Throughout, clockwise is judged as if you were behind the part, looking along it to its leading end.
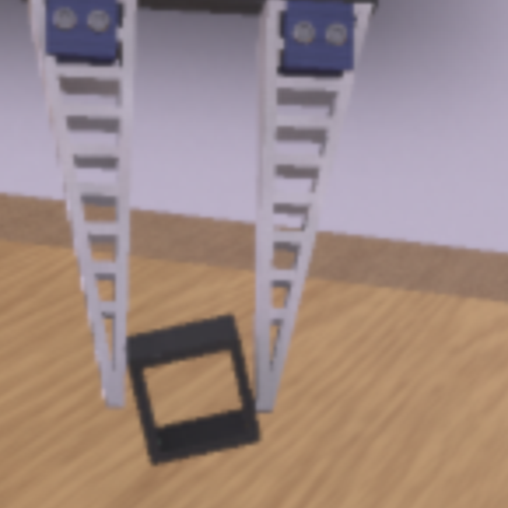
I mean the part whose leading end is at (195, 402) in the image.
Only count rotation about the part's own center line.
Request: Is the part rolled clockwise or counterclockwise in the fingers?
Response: Clockwise
